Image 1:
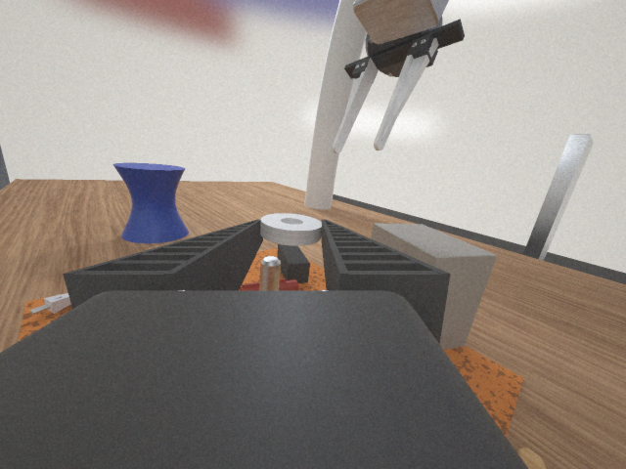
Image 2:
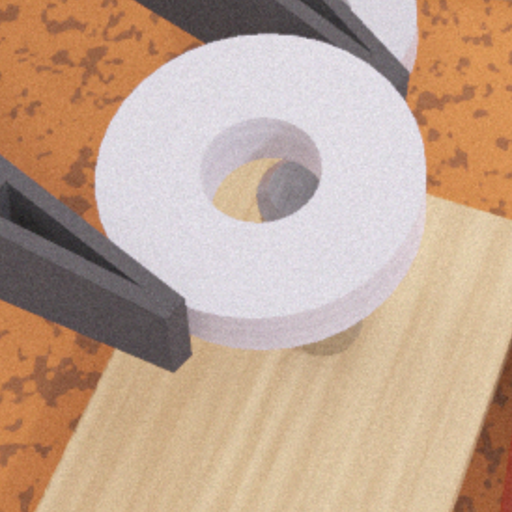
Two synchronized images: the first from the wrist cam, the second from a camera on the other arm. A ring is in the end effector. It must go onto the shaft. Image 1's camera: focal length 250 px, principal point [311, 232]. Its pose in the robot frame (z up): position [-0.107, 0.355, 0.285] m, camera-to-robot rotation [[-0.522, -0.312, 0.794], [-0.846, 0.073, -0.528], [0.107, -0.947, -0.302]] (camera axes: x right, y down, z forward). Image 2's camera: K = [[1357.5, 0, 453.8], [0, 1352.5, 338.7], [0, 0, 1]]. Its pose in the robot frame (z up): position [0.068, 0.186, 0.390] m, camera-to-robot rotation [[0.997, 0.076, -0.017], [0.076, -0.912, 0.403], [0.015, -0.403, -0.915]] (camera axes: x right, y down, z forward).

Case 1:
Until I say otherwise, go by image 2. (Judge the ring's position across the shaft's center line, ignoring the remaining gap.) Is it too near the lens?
Yes

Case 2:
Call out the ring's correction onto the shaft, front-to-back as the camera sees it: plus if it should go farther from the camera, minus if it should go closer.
+12.5 mm

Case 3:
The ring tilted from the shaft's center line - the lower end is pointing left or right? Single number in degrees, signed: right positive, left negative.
0.0
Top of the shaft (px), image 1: [271, 259]
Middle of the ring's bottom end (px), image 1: [290, 234]
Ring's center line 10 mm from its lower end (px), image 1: [292, 221]
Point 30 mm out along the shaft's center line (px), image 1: [273, 217]
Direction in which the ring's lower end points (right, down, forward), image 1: [-0.11, 0.95, 0.30]
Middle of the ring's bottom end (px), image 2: [269, 208]
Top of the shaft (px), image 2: [301, 187]
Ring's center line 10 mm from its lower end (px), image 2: [261, 169]
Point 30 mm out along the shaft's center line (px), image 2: [281, 72]
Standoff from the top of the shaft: 17.3 mm
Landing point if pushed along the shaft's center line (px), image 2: [282, 265]
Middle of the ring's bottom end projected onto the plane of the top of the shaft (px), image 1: [288, 257]
